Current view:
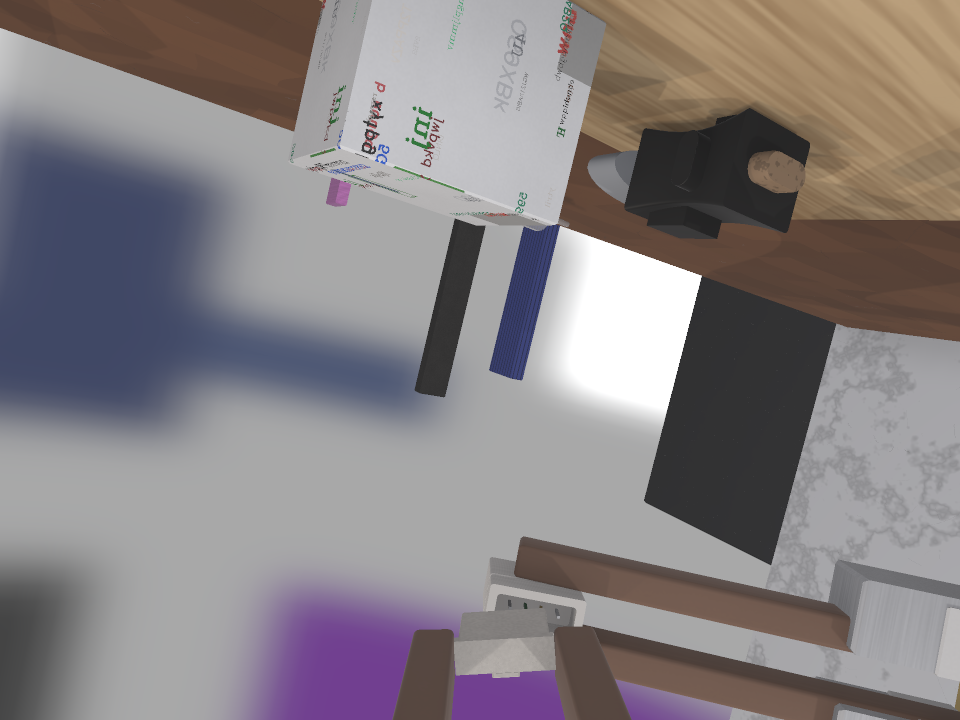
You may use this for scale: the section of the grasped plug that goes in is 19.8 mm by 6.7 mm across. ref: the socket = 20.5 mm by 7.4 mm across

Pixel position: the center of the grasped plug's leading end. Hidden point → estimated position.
(504, 623)

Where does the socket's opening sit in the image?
(534, 615)

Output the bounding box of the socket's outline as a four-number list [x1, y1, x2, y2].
[492, 593, 577, 636]

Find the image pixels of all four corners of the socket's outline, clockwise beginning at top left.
(497, 593), (577, 608), (571, 636), (492, 621)

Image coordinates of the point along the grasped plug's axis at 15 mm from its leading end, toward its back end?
(504, 653)

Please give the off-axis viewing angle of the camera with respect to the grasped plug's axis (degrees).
23°

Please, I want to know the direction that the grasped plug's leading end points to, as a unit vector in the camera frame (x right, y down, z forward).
[0.03, -0.02, 1.00]

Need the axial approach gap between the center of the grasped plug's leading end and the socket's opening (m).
0.0119 m

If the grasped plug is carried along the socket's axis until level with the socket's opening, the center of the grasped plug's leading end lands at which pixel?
(502, 605)

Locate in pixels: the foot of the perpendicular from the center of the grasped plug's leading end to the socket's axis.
(538, 634)

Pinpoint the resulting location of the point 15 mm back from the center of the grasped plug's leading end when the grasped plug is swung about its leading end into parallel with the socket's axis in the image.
(506, 651)

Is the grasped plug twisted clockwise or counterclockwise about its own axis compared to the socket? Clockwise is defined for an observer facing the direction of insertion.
counterclockwise

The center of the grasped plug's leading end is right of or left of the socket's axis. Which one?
left

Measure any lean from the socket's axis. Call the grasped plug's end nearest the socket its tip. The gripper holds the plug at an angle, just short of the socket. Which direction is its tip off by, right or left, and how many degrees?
Right, 2 degrees

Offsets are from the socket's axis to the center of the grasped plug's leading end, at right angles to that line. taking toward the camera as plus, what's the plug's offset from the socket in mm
+3.7 mm

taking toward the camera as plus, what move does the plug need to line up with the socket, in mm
-3.7 mm

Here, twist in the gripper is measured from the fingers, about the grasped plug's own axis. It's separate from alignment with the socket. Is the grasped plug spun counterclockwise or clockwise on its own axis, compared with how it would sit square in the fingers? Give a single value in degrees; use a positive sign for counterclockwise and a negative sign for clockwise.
3

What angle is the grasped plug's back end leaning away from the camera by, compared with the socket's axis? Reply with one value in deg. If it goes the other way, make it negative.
1
